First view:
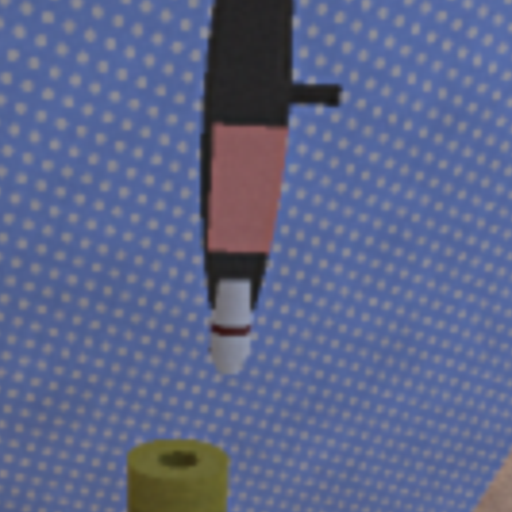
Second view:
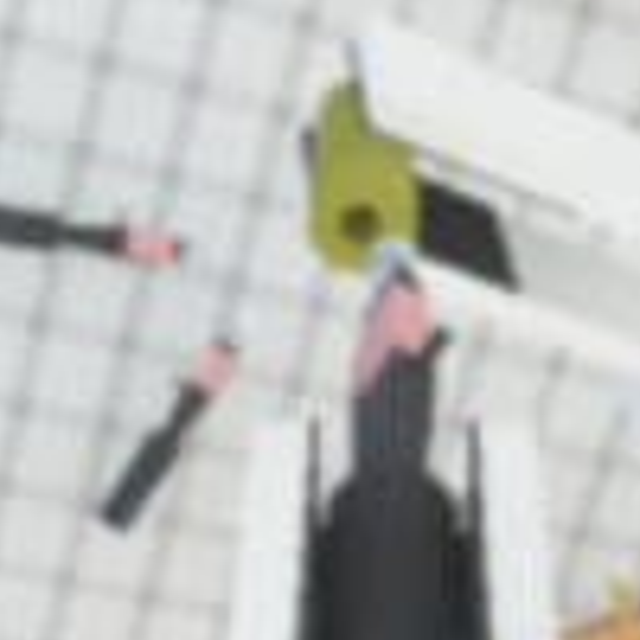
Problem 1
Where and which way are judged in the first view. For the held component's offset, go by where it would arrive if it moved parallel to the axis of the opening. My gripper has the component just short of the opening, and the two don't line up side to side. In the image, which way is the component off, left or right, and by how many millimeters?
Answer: Right, 4.7 mm

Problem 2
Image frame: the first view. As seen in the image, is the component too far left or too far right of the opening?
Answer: Too far right

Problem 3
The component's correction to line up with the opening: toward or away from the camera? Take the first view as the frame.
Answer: Away

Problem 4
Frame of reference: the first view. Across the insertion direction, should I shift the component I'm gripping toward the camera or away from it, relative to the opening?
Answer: I should shift it away from the camera.
